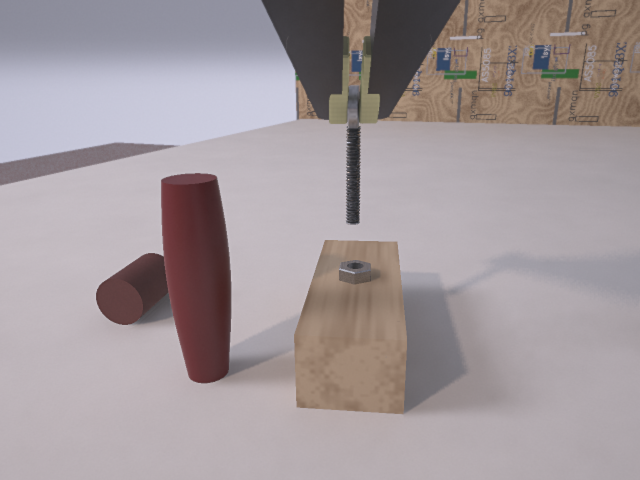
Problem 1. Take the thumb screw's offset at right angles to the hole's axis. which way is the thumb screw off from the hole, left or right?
left
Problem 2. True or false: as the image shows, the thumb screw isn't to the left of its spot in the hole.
False
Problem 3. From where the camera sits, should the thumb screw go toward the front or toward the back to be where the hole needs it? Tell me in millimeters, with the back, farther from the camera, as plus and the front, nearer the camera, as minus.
+4.0 mm
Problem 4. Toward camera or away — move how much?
4.0 mm away from the camera.
